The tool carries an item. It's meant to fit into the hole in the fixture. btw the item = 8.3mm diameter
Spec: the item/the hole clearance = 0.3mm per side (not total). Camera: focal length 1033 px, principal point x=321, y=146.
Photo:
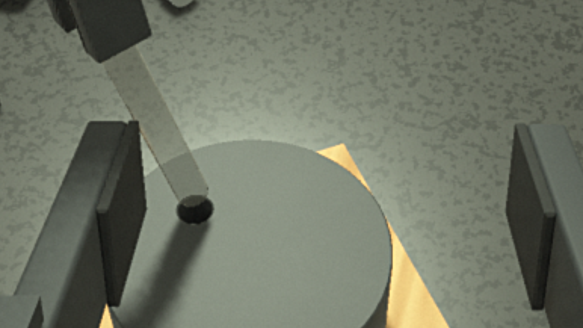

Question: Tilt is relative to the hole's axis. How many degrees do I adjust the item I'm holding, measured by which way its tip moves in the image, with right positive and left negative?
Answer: -14°

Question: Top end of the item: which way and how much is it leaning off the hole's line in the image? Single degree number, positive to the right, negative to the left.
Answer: -14°

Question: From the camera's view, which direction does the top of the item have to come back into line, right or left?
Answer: Right

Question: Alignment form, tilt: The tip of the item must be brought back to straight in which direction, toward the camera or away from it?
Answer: The tip must be brought back 3° away from the camera.

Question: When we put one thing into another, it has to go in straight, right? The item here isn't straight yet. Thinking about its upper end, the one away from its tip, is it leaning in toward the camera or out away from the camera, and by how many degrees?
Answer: Out away from the camera, 3 degrees.

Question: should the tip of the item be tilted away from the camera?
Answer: yes
